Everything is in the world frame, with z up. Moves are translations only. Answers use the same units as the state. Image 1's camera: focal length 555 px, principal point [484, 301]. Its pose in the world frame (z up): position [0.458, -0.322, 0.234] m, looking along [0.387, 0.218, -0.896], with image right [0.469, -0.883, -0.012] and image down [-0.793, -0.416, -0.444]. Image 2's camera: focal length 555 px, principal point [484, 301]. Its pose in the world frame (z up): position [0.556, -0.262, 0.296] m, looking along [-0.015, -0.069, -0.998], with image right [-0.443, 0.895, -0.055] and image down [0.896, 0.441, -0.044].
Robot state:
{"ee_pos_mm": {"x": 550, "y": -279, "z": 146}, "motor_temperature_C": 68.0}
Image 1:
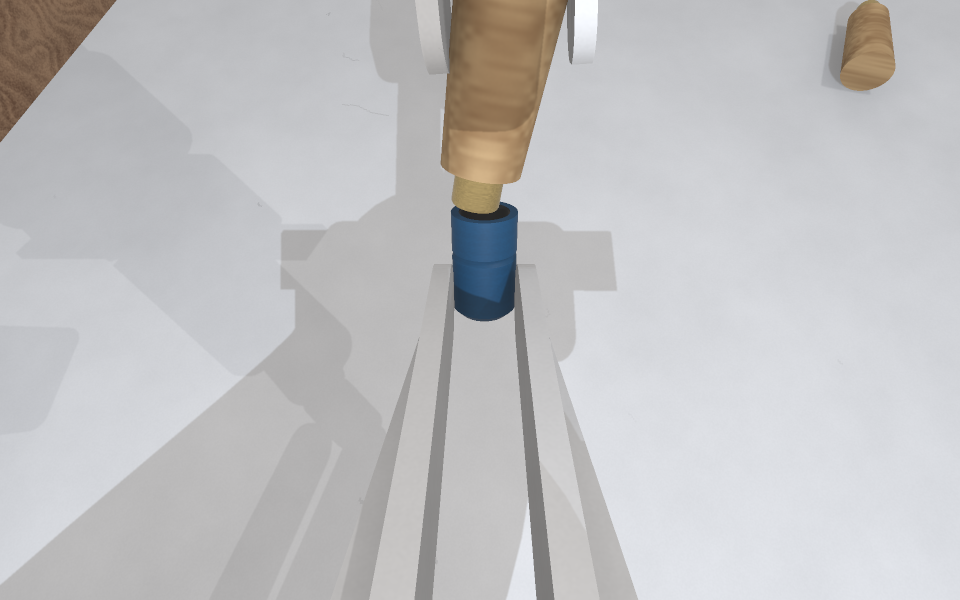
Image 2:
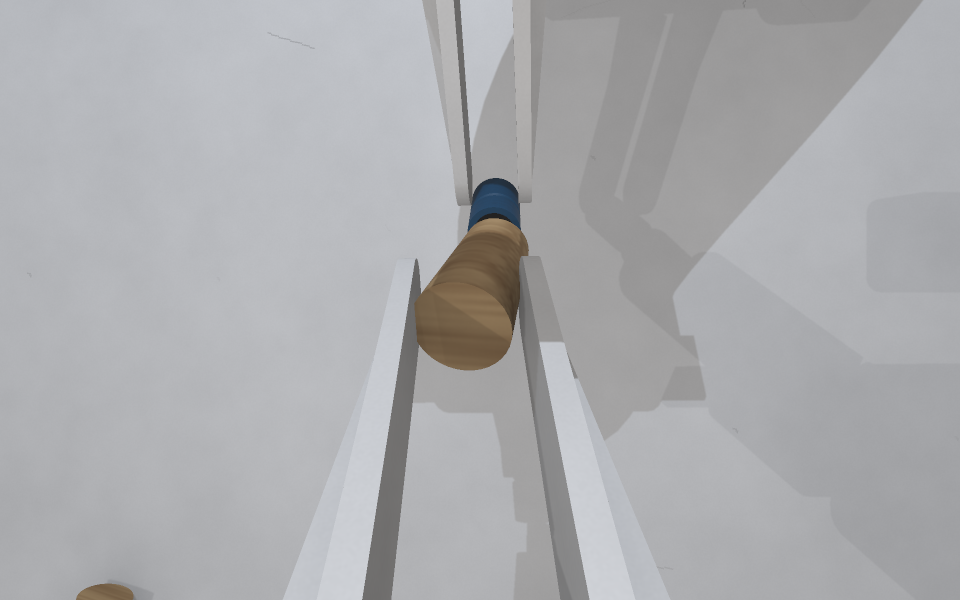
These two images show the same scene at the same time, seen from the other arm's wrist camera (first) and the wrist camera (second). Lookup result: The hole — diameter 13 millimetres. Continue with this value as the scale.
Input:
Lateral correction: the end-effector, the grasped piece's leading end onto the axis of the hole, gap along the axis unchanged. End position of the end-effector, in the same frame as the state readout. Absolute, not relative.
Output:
{"x": 550, "y": -282, "z": 147}
